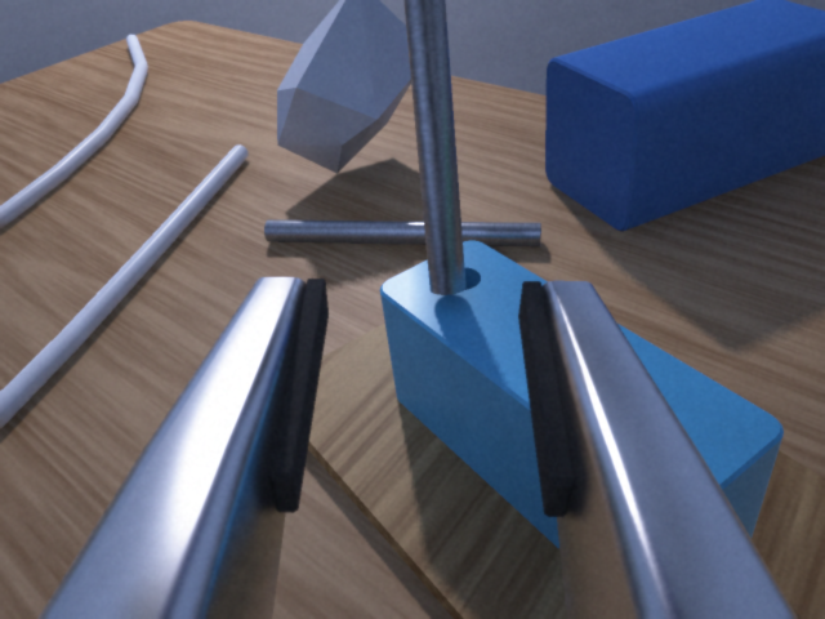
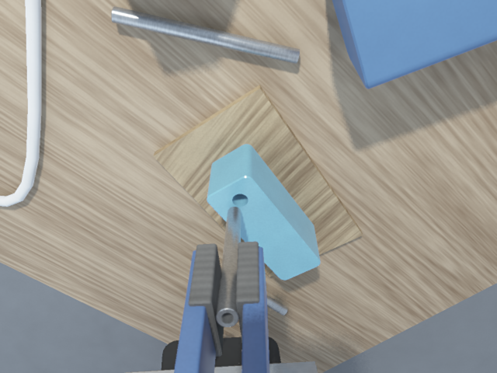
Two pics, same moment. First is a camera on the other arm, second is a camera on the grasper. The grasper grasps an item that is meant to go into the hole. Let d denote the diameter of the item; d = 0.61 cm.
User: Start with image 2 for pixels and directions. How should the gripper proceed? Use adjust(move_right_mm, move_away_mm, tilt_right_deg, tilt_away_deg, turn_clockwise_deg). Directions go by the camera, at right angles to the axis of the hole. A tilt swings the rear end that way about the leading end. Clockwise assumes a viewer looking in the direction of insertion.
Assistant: adjust(2.3, -5.6, 0, 17, 0)
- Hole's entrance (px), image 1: (461, 278)
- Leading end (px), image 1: (448, 288)
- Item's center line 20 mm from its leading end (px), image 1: (438, 170)
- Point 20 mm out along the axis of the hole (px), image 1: (453, 177)
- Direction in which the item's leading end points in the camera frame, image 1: [0.09, 0.93, 0.35]
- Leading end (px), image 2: (234, 212)
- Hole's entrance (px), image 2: (240, 200)
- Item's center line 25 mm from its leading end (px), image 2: (232, 238)
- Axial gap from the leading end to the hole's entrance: 2.1 mm
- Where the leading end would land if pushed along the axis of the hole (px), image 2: (234, 209)
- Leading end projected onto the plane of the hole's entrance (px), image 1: (448, 298)
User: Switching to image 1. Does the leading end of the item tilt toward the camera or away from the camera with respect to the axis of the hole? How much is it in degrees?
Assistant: 17 deg toward
